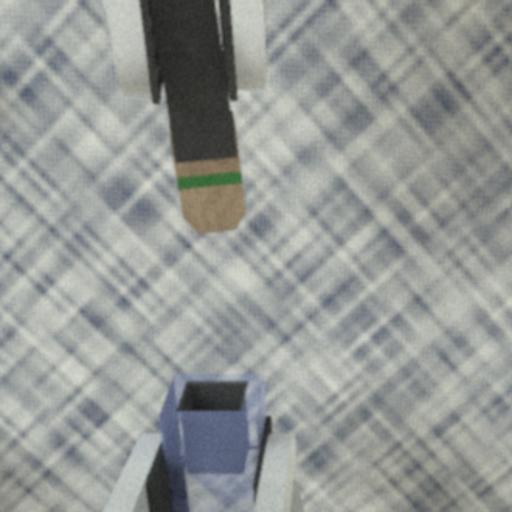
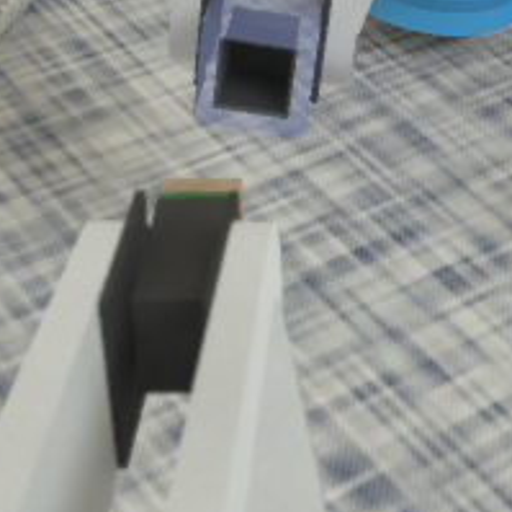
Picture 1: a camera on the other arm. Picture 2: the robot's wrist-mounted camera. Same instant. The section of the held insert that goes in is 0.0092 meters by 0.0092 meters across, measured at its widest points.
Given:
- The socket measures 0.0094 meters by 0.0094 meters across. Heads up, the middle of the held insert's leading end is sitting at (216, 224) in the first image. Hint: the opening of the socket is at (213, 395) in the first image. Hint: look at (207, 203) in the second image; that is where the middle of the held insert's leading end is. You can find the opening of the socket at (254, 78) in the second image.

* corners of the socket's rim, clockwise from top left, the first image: (189, 382), (245, 382), (238, 409), (179, 409)
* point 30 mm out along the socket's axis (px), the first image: (195, 216)
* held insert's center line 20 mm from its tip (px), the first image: (197, 90)
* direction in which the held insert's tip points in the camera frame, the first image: [0.03, 0.76, 0.64]
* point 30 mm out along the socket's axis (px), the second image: (227, 186)
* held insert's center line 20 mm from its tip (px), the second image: (192, 271)
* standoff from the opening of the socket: 27.4 mm
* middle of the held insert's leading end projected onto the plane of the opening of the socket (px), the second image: (234, 104)
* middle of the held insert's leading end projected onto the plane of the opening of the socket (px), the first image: (230, 383)

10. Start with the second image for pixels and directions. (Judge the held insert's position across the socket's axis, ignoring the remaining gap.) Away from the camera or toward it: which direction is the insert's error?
Away from the camera.

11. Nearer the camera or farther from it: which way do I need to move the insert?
Nearer the camera.

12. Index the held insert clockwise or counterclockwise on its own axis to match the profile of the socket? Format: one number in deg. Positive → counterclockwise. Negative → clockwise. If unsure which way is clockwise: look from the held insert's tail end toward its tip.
-9.3

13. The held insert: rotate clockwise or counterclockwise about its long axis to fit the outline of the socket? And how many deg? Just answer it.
9.3° clockwise

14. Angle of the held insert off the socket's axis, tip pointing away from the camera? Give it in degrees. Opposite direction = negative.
8.3

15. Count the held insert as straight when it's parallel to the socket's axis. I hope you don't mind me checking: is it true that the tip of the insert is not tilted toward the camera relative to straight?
Yes
